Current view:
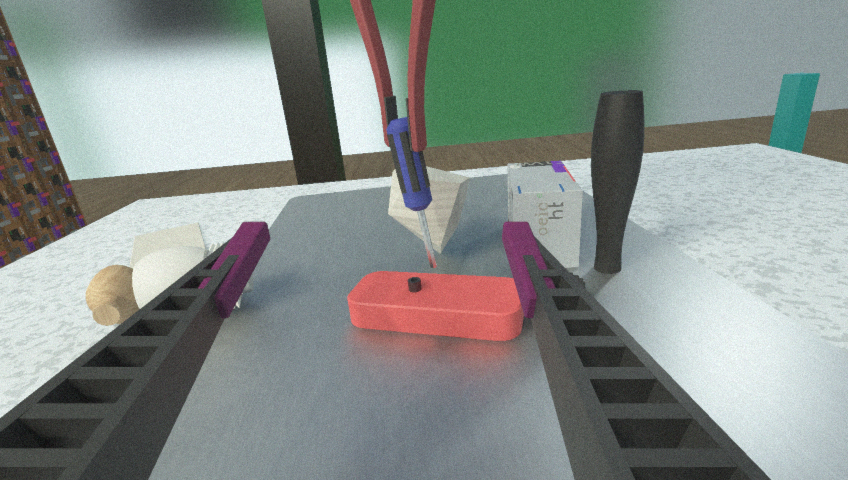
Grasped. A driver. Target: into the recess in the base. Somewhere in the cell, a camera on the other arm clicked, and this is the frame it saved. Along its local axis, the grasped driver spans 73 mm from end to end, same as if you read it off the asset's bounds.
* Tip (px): (433, 266)
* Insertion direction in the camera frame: [0.09, 0.92, 0.38]
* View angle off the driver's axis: 66 degrees
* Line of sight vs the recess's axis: 63 degrees
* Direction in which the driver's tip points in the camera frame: [0.22, 0.91, 0.35]
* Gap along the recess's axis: 3.0 mm
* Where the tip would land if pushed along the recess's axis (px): (434, 272)
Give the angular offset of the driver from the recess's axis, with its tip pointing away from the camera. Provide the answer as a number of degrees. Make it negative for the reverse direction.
-1
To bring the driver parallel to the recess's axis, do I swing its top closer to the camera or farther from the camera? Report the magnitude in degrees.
Closer, 1 degree
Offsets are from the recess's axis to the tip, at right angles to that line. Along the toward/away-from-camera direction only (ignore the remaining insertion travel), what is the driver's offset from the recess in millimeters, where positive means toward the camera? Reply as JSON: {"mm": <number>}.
{"mm": -6.2}
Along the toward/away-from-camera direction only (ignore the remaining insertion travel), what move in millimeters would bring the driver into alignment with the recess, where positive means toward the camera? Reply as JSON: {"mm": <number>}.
{"mm": 6.2}
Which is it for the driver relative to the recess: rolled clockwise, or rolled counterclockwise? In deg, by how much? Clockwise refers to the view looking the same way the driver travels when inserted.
Can't tell exactly from this view: probably between 24 degrees clockwise and 41 degrees counterclockwise. I'd look again from closer, or from another side.
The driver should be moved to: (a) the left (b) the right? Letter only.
a
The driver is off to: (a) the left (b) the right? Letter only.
b
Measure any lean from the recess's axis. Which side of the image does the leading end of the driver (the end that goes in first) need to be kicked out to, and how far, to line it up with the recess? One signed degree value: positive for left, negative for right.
8°
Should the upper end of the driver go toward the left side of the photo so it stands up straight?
No
